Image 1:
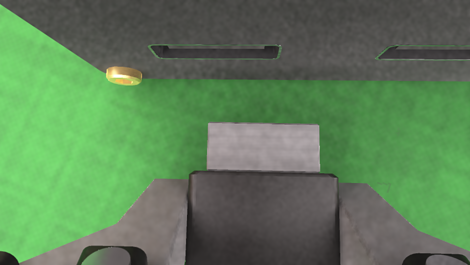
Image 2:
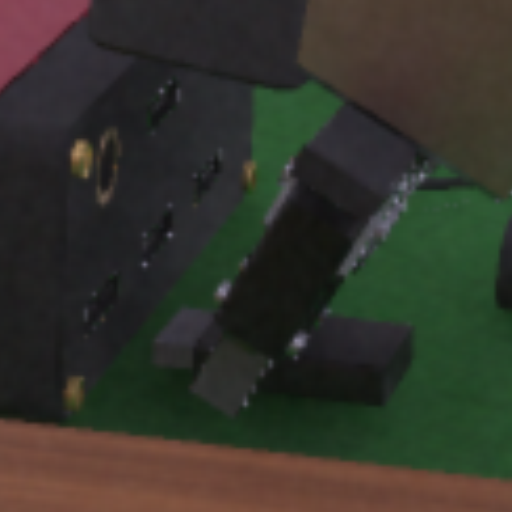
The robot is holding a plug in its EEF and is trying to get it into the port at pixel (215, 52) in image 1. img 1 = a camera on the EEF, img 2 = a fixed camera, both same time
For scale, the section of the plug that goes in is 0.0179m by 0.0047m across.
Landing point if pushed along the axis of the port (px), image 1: [263, 68]
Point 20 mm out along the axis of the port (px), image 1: [211, 190]
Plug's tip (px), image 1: [262, 124]
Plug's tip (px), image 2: [166, 335]
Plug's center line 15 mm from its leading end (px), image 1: [261, 217]
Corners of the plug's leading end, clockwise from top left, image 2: [181, 306], [180, 331], [151, 365], [152, 340]
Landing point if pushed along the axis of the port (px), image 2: [113, 327]
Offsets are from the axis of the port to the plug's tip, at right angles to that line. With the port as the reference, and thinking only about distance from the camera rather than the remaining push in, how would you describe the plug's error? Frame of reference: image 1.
Further from the camera than the target
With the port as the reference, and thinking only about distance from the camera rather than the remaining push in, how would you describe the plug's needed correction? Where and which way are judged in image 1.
Closer to the camera
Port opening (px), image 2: [102, 301]
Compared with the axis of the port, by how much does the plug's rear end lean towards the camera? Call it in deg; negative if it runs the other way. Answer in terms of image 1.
1
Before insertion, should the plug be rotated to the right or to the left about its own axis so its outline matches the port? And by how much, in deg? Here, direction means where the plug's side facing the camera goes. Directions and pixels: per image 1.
2° left
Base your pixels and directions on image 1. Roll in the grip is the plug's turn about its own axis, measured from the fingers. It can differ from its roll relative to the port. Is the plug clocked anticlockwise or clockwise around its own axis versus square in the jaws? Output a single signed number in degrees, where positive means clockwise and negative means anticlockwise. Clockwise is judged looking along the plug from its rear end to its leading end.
-1
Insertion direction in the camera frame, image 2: [-0.95, -0.15, 0.26]
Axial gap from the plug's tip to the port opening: 10 mm
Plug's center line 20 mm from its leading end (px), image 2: [278, 350]
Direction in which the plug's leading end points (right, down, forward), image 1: [0.02, -0.99, 0.13]
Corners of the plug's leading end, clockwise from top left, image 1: [207, 121], [320, 123], [313, 128], [210, 125]
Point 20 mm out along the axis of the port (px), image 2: [215, 318]
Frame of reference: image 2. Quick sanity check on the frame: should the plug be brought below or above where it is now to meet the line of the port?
Above
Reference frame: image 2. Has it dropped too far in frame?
Yes
